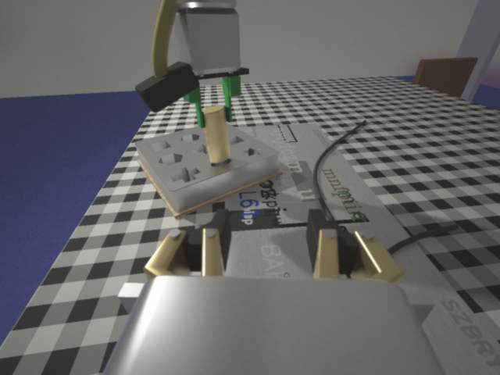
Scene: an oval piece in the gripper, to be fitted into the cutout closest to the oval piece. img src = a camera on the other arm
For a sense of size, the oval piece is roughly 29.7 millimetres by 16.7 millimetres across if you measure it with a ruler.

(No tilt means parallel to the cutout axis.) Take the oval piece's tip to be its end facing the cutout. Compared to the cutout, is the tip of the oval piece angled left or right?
Right.
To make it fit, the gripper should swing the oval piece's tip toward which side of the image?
Left
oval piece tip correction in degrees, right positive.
-2
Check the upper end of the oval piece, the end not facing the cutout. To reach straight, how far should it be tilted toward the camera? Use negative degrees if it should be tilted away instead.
-7°
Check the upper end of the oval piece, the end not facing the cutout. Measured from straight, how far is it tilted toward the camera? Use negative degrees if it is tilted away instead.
7°
